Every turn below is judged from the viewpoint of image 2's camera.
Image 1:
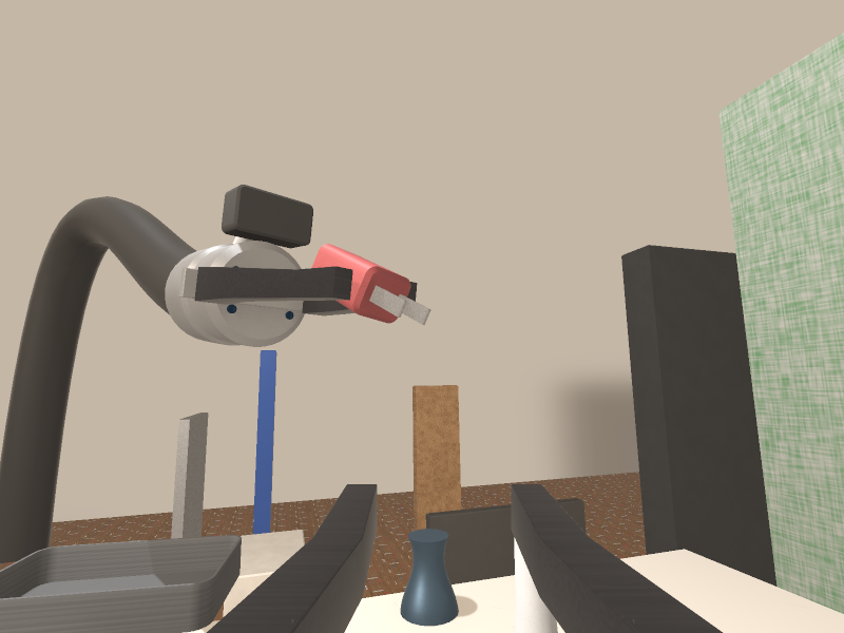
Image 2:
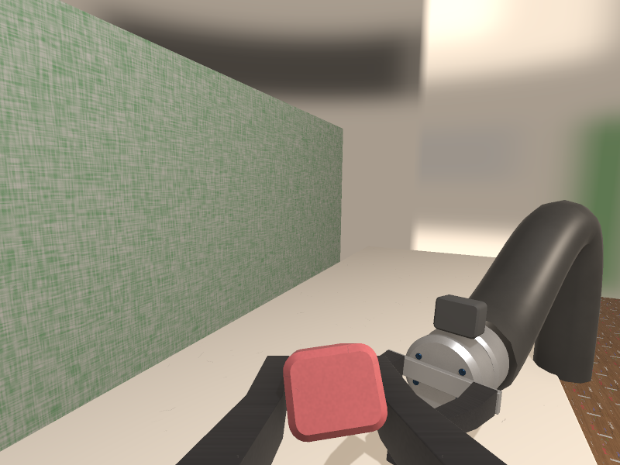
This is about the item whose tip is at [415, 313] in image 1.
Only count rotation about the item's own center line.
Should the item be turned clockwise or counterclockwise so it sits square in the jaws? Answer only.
clockwise

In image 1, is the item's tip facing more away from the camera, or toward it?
toward
